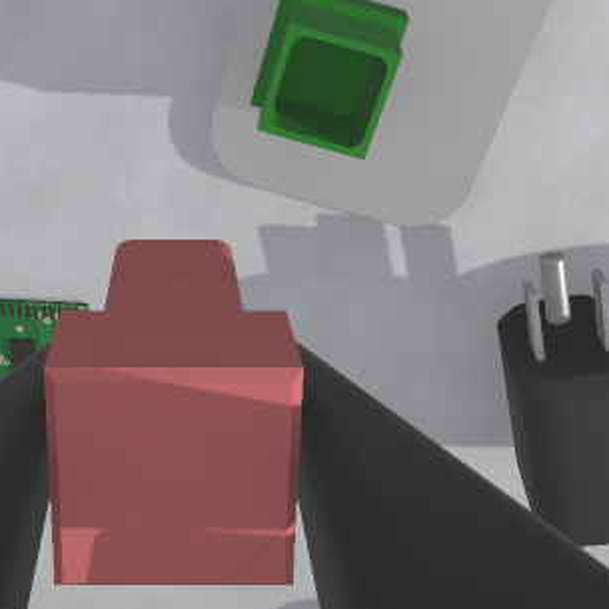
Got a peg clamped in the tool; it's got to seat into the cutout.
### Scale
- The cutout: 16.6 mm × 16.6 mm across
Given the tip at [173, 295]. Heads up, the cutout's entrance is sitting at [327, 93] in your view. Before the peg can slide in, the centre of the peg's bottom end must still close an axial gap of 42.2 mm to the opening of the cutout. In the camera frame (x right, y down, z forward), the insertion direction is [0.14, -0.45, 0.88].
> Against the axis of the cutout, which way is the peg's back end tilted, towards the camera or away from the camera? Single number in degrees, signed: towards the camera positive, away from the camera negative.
9
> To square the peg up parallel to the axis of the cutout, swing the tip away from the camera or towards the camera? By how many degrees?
towards, 9°
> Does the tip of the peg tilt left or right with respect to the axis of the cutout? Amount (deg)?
left, 7°
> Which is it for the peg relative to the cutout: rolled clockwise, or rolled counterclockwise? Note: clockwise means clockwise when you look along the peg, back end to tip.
counterclockwise
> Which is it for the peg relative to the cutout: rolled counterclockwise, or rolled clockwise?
counterclockwise
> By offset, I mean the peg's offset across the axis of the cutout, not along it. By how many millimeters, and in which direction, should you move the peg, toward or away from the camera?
20 mm toward the camera
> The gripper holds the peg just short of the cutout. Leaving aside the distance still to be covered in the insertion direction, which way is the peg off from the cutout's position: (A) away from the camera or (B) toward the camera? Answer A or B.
A
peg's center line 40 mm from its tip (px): [173, 438]
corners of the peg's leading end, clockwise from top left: [114, 239], [232, 239], [230, 348], [116, 348]
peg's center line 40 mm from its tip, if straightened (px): [119, 483]
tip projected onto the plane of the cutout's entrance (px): [206, 182]
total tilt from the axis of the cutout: 12°
